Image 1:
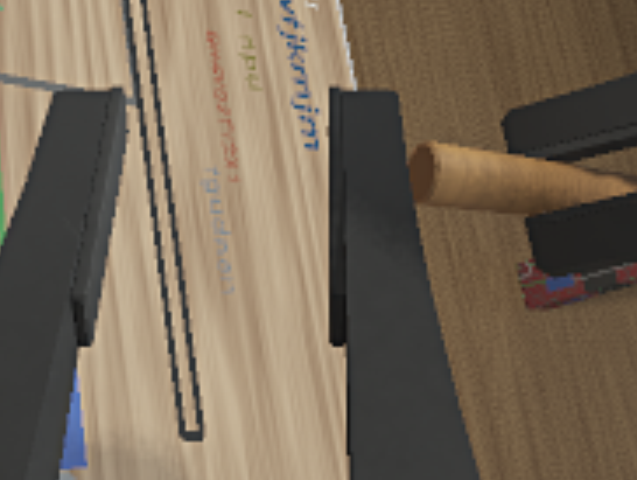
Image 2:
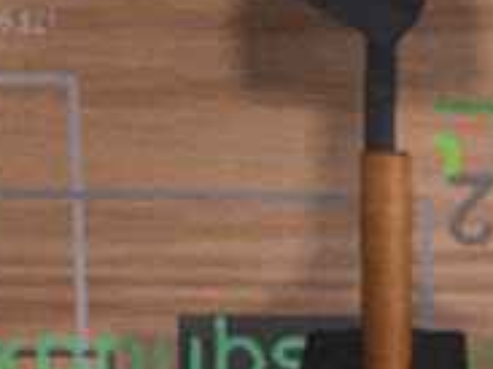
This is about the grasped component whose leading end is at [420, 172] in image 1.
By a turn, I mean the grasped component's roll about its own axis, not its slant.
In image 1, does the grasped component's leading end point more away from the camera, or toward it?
Toward
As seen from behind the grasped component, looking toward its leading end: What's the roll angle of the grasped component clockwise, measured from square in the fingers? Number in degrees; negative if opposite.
-29.1
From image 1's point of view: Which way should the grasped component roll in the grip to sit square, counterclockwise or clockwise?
Counterclockwise
